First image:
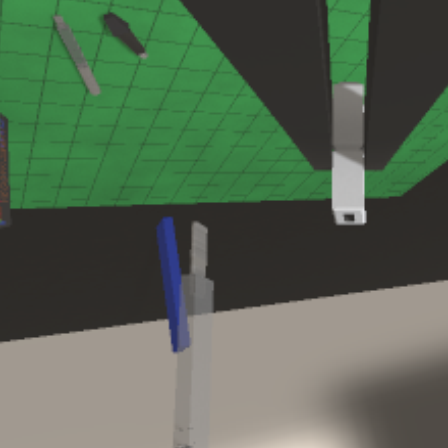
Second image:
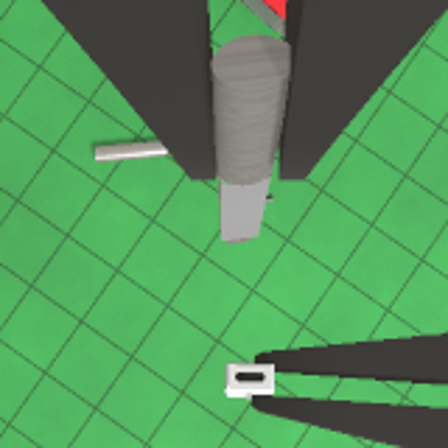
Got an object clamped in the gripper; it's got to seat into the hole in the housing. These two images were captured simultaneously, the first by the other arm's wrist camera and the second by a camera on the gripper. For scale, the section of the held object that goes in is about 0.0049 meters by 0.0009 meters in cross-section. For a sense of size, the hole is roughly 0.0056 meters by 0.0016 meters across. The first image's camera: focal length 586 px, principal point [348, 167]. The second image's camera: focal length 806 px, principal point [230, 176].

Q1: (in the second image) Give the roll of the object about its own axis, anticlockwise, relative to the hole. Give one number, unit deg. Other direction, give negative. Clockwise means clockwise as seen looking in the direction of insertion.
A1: +10

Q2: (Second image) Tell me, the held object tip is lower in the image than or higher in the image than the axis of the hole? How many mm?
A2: 27 mm higher

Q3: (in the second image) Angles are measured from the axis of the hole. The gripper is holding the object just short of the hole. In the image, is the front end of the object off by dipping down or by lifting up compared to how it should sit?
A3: up

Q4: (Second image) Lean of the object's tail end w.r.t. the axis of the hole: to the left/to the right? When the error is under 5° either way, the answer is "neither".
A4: neither

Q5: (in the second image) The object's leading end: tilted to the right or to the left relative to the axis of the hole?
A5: Left
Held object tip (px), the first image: [199, 225]
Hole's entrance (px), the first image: [349, 217]
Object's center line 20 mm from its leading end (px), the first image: [195, 343]
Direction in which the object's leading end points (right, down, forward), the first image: [-0.06, -0.93, 0.37]
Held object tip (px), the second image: [238, 241]
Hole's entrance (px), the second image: [250, 377]
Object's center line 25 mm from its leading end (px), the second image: [240, 214]
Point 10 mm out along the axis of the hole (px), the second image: [250, 372]
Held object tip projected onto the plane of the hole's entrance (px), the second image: [238, 241]
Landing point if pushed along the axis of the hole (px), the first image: [199, 223]

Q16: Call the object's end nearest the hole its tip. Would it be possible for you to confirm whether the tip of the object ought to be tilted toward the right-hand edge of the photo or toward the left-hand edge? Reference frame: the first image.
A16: It ought to be tilted toward the right-hand edge.

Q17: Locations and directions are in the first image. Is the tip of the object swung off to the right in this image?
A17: No.
